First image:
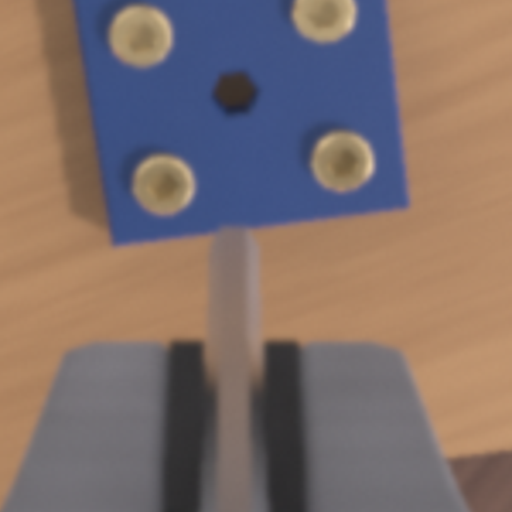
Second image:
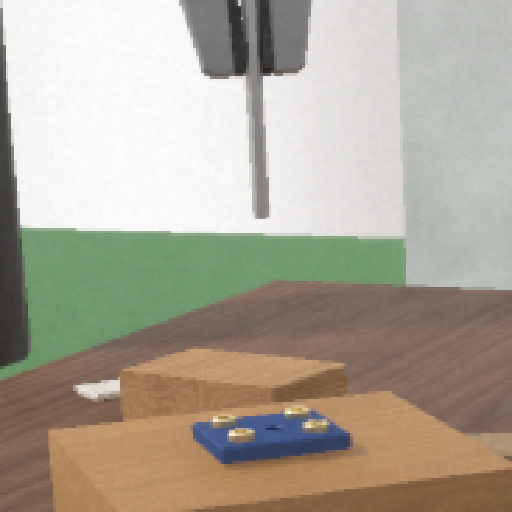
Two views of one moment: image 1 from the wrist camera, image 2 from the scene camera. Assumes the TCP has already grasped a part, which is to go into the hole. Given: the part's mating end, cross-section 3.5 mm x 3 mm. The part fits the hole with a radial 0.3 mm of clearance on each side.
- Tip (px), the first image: (234, 245)
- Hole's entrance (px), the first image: (234, 93)
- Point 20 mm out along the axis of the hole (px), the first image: (234, 153)
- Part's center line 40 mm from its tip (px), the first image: (234, 462)
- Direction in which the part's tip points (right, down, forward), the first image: [0.00, -0.36, 0.93]
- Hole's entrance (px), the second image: (273, 427)
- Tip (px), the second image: (261, 218)
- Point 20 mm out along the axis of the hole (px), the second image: (268, 331)
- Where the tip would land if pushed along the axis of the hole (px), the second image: (273, 426)
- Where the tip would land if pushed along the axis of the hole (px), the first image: (234, 102)

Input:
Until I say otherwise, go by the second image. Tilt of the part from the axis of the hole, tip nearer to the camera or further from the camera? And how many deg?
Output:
0°

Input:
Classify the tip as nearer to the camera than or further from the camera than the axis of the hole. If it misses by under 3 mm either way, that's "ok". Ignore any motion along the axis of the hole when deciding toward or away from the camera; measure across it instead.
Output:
ok

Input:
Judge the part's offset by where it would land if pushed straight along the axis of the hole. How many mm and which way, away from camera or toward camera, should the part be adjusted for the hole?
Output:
0.7 mm toward the camera.

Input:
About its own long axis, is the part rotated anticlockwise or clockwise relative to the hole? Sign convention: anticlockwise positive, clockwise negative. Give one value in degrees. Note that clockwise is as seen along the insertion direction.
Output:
-8
